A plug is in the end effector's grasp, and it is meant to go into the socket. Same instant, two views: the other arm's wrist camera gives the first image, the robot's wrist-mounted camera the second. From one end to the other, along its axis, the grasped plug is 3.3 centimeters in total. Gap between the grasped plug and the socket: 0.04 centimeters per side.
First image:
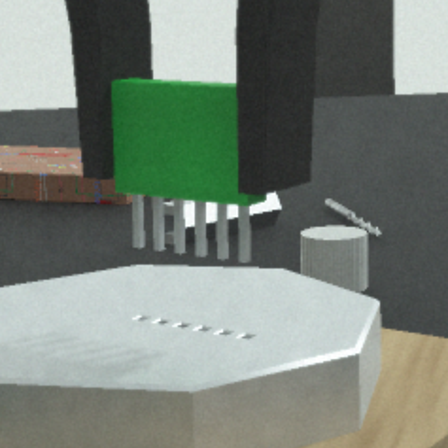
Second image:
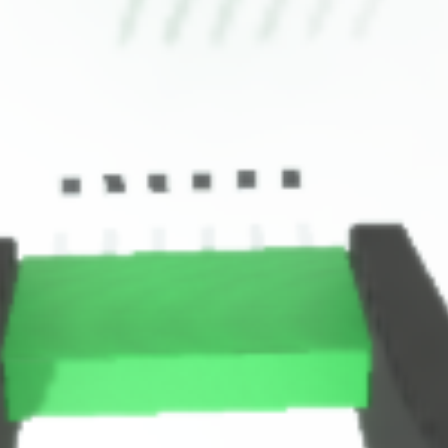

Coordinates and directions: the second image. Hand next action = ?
It's lined up and straight, so guide it straight in.
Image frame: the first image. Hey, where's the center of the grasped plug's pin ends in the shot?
(190, 254)
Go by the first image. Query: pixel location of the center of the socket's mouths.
(192, 326)
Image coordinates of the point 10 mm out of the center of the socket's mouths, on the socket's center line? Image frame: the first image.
(191, 276)
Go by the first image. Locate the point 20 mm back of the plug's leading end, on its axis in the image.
(187, 151)
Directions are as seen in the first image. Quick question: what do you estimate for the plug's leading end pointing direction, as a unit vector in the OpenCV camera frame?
[0.02, 0.99, 0.15]
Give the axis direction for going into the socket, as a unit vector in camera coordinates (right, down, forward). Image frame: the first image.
[0.02, 0.99, 0.15]
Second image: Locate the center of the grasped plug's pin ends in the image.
(182, 232)
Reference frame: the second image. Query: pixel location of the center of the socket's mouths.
(180, 182)
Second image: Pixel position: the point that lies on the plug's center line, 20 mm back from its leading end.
(185, 317)
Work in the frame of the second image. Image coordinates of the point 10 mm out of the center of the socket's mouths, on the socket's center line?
(182, 216)
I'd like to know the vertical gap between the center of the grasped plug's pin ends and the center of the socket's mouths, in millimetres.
14.4
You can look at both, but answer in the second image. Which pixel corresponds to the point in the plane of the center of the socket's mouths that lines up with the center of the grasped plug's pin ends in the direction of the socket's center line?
(180, 182)
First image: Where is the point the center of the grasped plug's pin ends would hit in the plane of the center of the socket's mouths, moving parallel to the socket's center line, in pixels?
(192, 326)
